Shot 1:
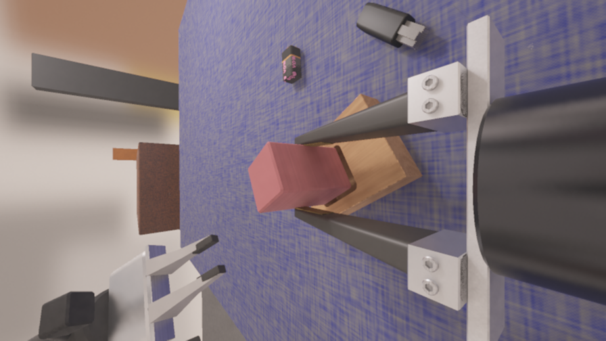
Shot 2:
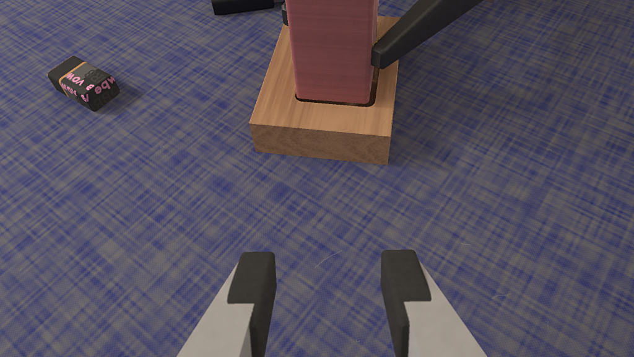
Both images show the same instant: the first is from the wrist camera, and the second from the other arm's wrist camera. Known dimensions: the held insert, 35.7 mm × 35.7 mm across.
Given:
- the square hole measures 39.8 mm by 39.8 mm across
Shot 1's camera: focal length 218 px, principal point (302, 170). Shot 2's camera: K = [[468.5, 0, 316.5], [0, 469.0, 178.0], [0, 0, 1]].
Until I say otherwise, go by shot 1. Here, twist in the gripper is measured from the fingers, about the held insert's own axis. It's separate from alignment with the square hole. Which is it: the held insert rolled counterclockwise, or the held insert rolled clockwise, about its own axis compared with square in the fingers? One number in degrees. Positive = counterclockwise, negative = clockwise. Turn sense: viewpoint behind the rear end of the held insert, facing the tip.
+30
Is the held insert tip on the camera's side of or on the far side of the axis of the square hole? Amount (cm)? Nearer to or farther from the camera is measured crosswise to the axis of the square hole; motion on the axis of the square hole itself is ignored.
far side, 0.18 cm
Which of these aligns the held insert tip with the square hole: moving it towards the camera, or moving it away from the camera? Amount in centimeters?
towards, 0.18 cm
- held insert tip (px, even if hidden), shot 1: (329, 176)
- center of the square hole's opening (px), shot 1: (331, 176)
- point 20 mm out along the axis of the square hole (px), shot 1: (313, 177)
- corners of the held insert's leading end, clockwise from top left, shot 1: (311, 169), (335, 148), (351, 186), (324, 203)
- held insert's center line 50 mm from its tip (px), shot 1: (277, 178)
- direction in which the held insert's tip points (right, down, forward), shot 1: [0.79, 0.00, 0.61]
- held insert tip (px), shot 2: (337, 78)
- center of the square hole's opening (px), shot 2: (339, 77)
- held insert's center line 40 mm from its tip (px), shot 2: (335, 8)
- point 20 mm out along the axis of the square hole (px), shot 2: (338, 44)
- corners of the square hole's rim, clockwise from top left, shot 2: (307, 49), (381, 54), (374, 107), (293, 100)
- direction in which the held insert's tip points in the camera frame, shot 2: [0.05, 0.60, 0.80]
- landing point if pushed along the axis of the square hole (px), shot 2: (337, 78)
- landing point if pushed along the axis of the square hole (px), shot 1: (330, 176)
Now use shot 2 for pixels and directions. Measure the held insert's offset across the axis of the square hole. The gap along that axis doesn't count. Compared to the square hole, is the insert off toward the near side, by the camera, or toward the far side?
Toward the near side, 1.4 mm.
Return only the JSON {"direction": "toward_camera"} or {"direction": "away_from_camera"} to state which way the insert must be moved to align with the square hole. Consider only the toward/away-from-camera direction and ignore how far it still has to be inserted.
{"direction": "away_from_camera"}
